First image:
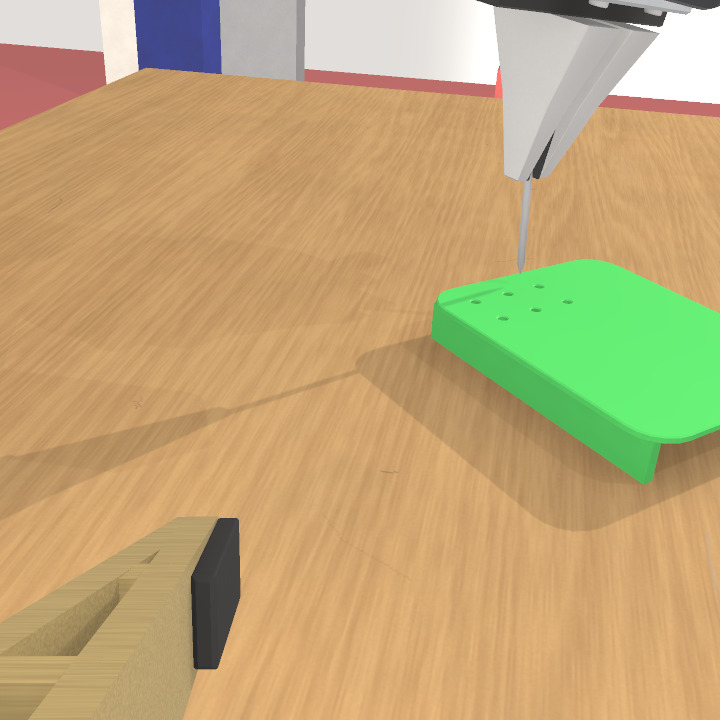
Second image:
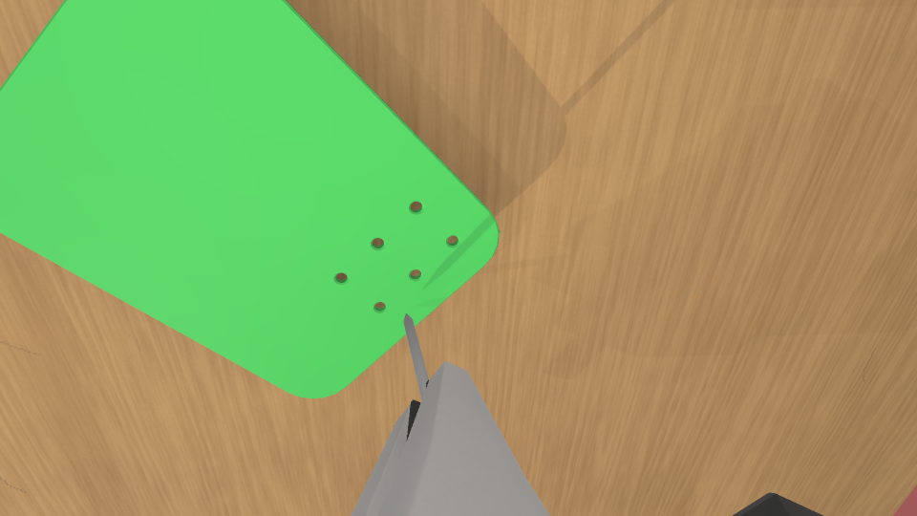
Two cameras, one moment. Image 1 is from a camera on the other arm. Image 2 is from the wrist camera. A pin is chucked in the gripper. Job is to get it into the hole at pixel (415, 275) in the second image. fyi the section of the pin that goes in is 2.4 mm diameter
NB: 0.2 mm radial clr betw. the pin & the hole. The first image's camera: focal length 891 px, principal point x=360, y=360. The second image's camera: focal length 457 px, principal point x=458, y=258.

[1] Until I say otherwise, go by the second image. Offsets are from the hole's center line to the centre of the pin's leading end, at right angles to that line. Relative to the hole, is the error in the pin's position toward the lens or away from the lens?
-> Away from the lens
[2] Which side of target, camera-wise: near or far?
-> Far.
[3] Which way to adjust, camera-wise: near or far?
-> Near.
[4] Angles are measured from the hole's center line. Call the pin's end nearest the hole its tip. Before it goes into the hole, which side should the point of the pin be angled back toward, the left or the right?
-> It should be angled back toward the right.
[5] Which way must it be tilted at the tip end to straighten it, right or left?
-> right
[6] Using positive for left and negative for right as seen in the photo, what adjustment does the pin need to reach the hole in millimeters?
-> -4.0 mm
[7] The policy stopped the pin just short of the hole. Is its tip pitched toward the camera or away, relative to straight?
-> Its tip is pitched away from the camera.
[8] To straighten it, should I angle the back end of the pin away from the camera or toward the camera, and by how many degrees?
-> Away from the camera, 4 degrees
